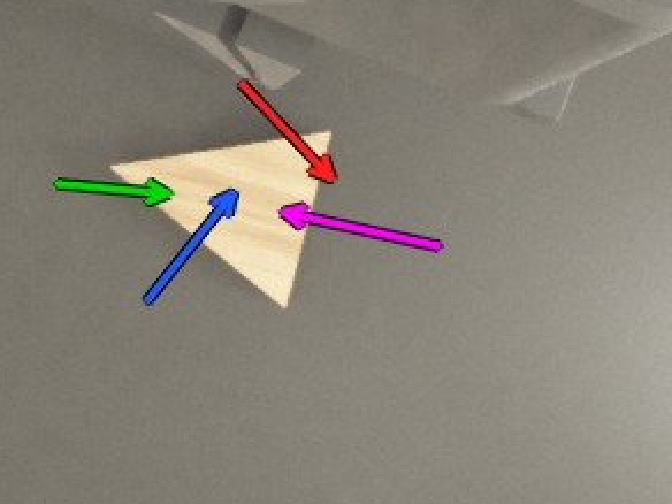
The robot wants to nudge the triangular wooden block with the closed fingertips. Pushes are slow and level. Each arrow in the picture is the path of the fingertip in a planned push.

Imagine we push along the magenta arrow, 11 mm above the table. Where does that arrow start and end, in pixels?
From [437, 246] to [284, 212]

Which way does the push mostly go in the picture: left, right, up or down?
left

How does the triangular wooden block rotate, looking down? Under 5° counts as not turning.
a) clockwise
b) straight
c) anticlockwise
b
